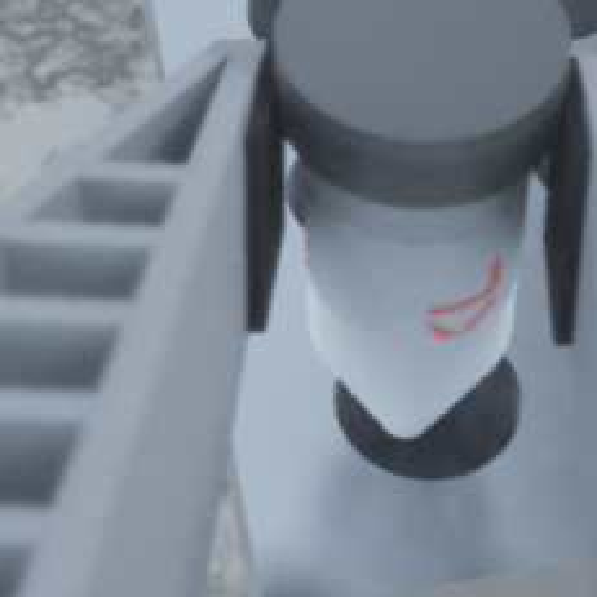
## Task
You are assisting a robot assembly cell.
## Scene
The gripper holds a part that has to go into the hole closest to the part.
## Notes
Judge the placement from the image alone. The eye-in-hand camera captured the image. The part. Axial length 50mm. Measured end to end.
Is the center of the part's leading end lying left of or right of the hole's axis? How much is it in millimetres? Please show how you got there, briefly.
Tip at (405, 418), hole at (428, 397)
Gap along the axis ≈ 1.9 mm
Pushed straight in, it lands at (404, 428)
Its miss has a component of 20.8 px left
Scale that way ≈ 10.41 px/mm
Offset = 20.8 / 10.41 = 2.0 mm
Answer: Left, 2.0 mm

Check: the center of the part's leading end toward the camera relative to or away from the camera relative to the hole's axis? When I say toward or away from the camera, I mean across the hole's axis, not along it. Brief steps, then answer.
Tip at (405, 418), hole at (428, 397)
Gap along the axis ≈ 1.9 mm
Pushed straight in, it lands at (404, 428)
Its miss has a component of 32.9 px toward the camera
Scale that way ≈ 8.87 px/mm
Offset = 32.9 / 8.87 = 3.7 mm
Answer: Toward

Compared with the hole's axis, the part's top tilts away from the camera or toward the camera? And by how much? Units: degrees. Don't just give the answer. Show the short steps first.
Tip at (405, 418)
30 mm back along its center line: (415, 212)
If it were straight, that would be at (419, 222)
The difference has a component of 10.2 px away from the camera
At about 9.75 px/mm, that's 10.2 / 9.75 = 1.0 mm
Its top leans asin(1.0 / 30) = 2° that way, so its tip points toward the camera
Answer: Away, 2°

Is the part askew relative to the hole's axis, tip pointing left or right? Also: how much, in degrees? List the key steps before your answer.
Tip at (405, 418)
30 mm back along its center line: (415, 212)
If it were straight, that would be at (419, 222)
The difference has a component of 5.5 px left
At about 12.43 px/mm, that's 5.5 / 12.43 = 0.4 mm
Its top leans asin(0.4 / 30) = 1° that way, so its tip points right
Answer: Right, 1°

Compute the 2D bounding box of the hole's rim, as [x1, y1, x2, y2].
[333, 320, 521, 480]

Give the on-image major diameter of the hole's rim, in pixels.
189 px

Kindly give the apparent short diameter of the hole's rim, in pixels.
159 px

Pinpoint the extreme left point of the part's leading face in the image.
(382, 416)

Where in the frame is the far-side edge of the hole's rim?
(434, 320)

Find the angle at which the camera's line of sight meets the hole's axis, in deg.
32°

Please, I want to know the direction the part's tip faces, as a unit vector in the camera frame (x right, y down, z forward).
[-0.06, 0.61, 0.79]

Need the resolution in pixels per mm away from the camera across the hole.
8.8

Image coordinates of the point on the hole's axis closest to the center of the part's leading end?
(429, 387)
